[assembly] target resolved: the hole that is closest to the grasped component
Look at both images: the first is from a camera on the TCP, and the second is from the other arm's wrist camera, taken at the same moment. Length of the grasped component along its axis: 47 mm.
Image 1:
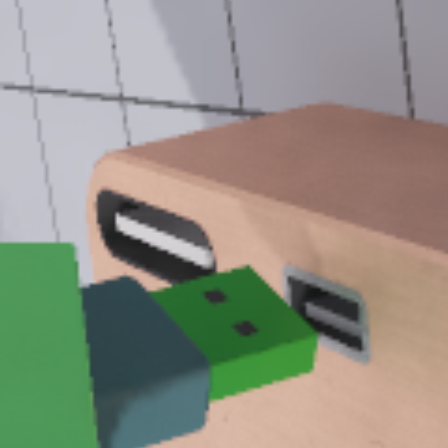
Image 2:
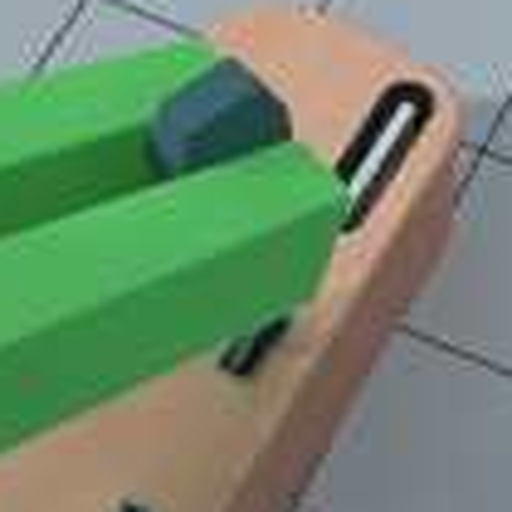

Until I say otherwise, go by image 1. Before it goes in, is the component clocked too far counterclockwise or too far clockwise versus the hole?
clockwise

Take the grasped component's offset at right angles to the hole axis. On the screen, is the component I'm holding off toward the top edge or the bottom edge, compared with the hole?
top

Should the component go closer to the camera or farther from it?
Closer

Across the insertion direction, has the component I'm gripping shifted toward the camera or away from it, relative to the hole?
It has shifted away from the camera.

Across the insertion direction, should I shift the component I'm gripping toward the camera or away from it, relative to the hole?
I should shift it toward the camera.
